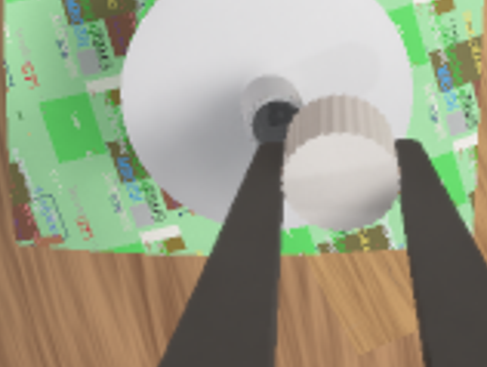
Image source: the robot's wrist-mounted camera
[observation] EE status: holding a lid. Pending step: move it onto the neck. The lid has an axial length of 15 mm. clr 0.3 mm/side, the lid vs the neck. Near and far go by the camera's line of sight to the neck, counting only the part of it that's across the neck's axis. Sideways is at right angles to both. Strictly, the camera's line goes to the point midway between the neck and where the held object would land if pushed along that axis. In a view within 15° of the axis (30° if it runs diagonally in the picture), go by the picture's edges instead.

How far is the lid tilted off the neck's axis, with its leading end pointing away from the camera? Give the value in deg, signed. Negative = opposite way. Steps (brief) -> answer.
Leading end at (339, 141)
10 mm back along its center line: (340, 168)
If it were straight, that would be at (350, 160)
The difference has a component of 3.4 px farther from the camera
At about 5.62 px/mm, that's 3.4 / 5.62 = 0.6 mm
Its rear end leans asin(0.6 / 10) = 3° that way, so its leading end points closer to the camera
Answer: -3
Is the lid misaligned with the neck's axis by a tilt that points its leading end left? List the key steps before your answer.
Leading end at (339, 141)
10 mm back along its center line: (340, 168)
If it were straight, that would be at (350, 160)
The difference has a component of 12.2 px left
At about 6.2 px/mm, that's 12.2 / 6.2 = 2.0 mm
Its rear end leans asin(2.0 / 10) = 12° that way, so its leading end points right
Answer: no
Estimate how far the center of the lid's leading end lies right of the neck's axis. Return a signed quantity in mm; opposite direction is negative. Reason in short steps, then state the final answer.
Leading end at (339, 141), neck at (278, 125)
Gap along the axis ≈ 14.0 mm
Pushed straight on, it lands at (326, 119)
Its miss has a component of 46.3 px right
Scale that way ≈ 5.29 px/mm
Offset = 46.3 / 5.29 = 8.8 mm
Answer: 8.8
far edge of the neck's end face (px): (291, 152)
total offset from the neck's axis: 9.1 mm
